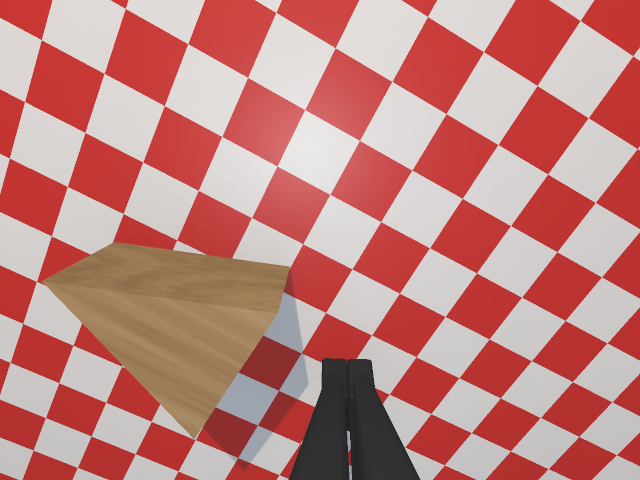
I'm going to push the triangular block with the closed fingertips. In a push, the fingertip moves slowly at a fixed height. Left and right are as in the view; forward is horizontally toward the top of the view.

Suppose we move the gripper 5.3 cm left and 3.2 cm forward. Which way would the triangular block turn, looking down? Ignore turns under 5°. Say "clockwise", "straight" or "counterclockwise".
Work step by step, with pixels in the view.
The push goes from (345, 376) to (206, 303).
In the view, it goes mostly left.
The center of mass is at (194, 318). Projected to the push's height, it's at (204, 303).
The push's line passes through the center of mass.
Pushing left, through the center of mass, slides it with almost no turn.
Answer: straight
